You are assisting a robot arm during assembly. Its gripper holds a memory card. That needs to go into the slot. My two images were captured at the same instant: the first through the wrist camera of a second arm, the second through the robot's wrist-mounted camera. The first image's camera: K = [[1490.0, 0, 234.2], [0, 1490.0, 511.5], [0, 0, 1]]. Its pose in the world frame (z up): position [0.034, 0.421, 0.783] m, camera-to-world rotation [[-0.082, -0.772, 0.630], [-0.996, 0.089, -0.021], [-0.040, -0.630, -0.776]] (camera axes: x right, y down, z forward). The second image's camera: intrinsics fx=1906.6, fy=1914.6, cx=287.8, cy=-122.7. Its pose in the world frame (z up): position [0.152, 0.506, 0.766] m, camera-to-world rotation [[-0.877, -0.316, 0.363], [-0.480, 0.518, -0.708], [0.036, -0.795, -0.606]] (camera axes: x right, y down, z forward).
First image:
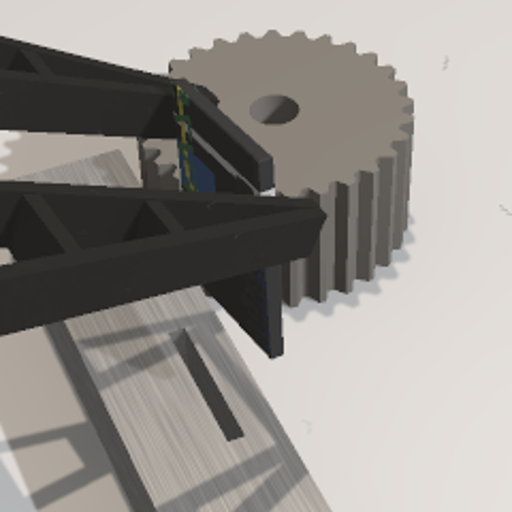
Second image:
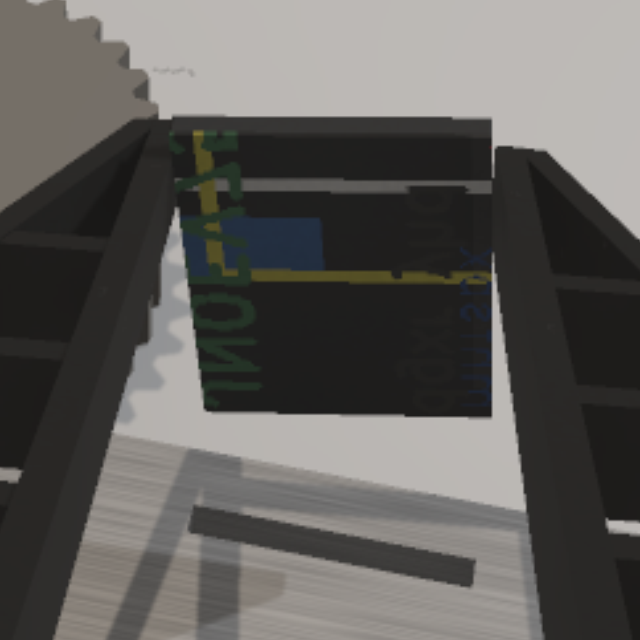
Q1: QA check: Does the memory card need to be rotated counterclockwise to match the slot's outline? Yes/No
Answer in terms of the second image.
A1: No

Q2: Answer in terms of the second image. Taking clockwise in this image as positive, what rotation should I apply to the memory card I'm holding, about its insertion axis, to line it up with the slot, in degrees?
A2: +7°

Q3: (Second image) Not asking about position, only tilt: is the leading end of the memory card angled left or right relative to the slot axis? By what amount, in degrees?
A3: 6° right

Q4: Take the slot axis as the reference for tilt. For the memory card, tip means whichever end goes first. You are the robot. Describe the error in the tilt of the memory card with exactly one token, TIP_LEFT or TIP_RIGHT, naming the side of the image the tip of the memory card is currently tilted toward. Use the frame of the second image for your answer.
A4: TIP_RIGHT

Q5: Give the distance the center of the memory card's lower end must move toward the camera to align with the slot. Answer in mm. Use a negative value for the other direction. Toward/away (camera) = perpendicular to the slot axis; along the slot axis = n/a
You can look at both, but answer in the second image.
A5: +5.5

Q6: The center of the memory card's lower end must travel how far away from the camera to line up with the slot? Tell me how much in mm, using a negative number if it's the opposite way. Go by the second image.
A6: -5.5

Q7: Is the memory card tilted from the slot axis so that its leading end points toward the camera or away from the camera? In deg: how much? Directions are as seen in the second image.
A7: 1° toward

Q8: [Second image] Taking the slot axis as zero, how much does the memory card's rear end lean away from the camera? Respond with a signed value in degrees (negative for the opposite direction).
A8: +1

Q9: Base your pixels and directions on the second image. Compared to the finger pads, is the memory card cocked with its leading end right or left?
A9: Right

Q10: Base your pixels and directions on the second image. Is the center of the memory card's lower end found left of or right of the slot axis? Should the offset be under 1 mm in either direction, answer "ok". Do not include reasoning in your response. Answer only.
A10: ok

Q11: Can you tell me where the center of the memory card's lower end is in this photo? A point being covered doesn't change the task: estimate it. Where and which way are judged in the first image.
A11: (236, 313)

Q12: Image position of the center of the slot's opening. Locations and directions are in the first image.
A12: (205, 382)

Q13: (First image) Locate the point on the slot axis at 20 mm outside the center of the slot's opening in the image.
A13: (197, 282)

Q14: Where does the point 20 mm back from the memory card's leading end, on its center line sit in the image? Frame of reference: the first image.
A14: (226, 196)

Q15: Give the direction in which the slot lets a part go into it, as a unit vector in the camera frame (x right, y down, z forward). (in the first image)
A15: [0.04, 0.63, 0.78]

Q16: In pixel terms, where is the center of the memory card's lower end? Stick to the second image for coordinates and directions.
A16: (347, 406)

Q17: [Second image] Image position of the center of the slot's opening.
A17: (330, 545)

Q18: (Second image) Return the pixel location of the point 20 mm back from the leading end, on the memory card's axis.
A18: (336, 238)

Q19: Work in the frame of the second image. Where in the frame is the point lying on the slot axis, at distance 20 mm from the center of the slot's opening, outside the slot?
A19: (343, 397)

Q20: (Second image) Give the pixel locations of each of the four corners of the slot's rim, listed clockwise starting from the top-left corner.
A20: (193, 504), (476, 559), (472, 588), (186, 532)

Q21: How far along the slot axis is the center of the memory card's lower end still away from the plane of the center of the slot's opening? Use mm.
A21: 11.8 mm

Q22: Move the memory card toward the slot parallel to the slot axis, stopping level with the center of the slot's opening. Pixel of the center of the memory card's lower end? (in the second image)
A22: (340, 491)

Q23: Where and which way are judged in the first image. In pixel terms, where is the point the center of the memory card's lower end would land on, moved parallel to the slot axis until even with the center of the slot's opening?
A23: (239, 371)
